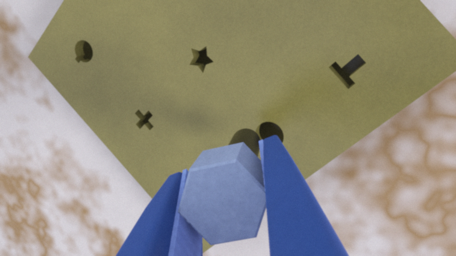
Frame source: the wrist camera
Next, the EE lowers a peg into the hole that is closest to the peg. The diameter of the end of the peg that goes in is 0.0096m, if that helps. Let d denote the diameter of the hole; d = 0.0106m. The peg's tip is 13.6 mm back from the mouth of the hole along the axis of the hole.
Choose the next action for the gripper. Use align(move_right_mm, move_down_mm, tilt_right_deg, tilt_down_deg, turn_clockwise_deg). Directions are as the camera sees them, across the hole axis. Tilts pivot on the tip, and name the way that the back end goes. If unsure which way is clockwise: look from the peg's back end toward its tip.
align(4.0, 1.8, -14, 6, 0)
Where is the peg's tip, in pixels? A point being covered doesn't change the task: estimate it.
(246, 142)
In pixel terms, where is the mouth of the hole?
(269, 135)
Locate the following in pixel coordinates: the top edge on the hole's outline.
(269, 121)
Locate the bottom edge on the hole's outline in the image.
(268, 149)
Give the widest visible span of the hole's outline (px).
30
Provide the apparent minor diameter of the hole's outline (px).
27
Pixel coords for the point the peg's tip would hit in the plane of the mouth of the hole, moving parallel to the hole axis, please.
(258, 129)
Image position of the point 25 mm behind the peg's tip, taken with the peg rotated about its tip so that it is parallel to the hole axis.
(216, 171)
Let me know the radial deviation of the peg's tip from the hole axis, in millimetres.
4
